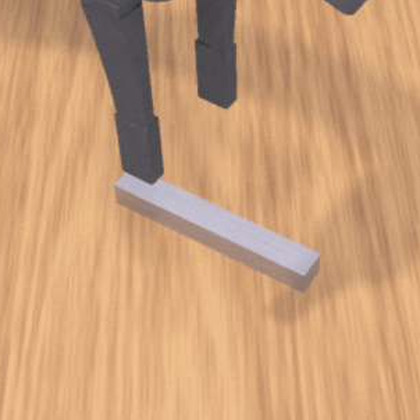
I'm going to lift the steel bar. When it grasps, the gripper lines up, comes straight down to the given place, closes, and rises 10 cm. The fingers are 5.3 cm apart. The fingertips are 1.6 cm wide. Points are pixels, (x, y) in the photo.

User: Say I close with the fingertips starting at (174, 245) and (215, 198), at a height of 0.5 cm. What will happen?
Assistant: It's held firmly, and lifts cleanly.
